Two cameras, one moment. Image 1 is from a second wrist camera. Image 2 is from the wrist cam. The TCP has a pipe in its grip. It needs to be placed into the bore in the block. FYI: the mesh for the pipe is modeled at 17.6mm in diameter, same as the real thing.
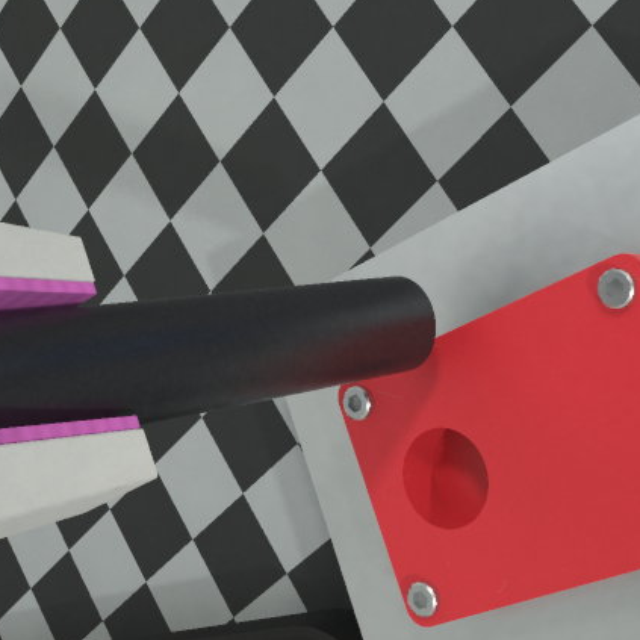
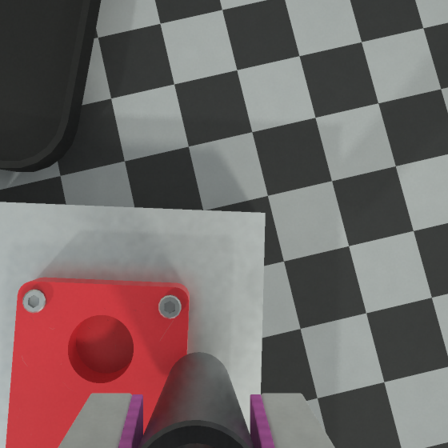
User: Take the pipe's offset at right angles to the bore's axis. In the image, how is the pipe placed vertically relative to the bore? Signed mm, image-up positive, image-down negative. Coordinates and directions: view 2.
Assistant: -8.1 mm
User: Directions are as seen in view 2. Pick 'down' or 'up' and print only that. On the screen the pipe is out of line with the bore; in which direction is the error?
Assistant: down
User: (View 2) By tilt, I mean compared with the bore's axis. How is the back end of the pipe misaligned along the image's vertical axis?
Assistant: Tilted up
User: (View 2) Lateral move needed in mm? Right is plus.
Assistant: -28.6 mm
